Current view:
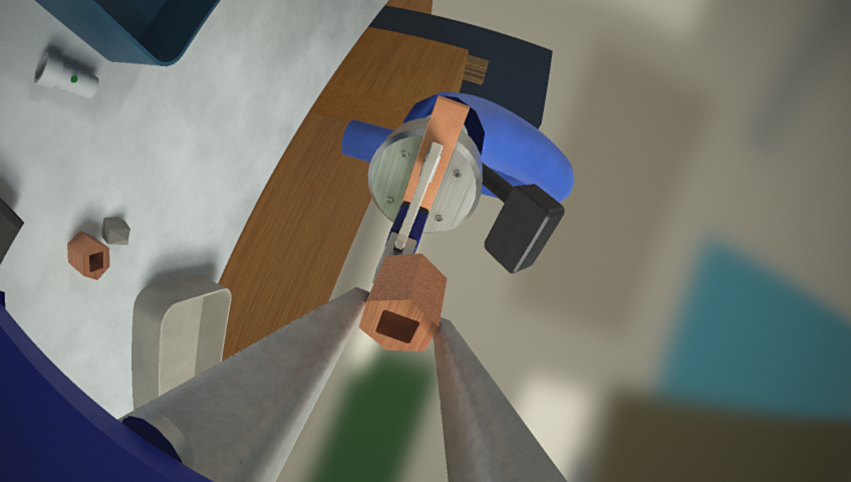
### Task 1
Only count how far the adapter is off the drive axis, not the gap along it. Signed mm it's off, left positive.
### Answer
-8.8 mm

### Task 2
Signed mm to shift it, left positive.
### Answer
8.8 mm

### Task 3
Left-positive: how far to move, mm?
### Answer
8.8 mm

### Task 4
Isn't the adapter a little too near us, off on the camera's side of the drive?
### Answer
Yes

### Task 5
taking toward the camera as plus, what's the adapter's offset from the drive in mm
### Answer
+7.4 mm

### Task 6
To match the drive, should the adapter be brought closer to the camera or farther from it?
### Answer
Farther

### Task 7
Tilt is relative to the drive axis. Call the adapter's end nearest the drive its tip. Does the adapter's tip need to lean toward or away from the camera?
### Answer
It needs to lean toward the camera.
